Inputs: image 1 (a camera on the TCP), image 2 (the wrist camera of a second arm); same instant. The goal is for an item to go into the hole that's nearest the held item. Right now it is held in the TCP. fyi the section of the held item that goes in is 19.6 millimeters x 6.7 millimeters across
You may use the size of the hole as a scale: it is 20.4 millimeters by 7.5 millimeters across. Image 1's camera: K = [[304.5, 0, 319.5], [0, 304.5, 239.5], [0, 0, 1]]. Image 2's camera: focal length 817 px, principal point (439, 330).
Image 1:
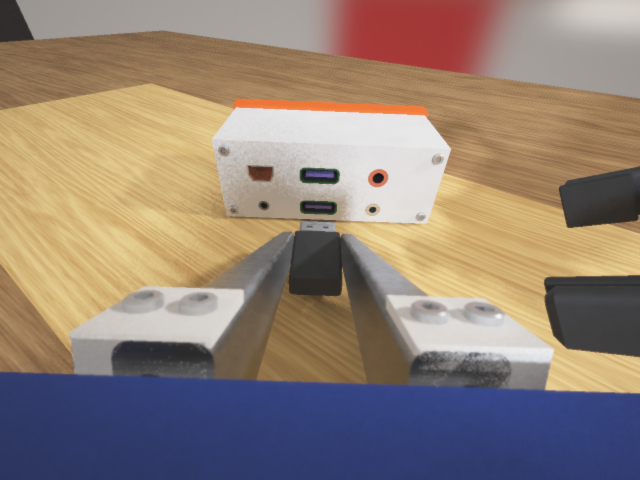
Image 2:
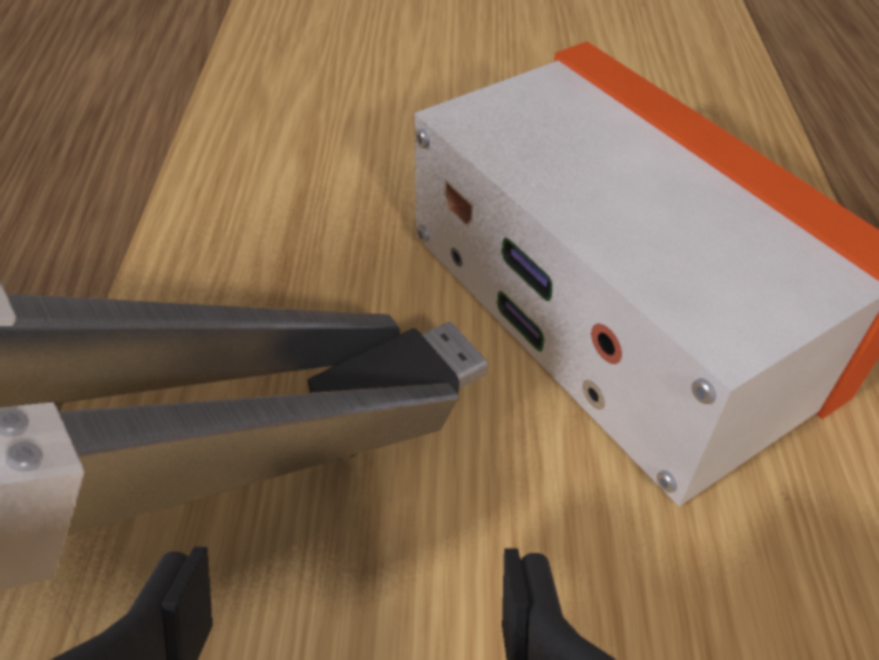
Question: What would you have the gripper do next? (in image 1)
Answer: It's lined up and straight, so push it straight in.
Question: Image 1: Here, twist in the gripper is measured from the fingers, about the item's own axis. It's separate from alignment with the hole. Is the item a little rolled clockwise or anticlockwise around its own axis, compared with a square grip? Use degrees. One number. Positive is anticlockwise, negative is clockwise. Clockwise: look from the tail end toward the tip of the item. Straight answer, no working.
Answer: 0
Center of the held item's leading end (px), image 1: (317, 226)
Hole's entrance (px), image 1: (318, 207)
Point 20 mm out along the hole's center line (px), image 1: (317, 227)
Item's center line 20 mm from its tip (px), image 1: (316, 249)
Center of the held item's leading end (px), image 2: (467, 347)
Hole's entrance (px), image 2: (519, 320)
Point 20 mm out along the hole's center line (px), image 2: (464, 348)
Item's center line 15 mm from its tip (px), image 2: (424, 369)
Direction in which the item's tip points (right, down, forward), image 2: [0.83, -0.41, 0.38]
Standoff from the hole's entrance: 19.0 mm
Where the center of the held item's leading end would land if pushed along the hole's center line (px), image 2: (519, 320)
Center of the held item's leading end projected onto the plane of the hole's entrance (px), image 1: (318, 207)
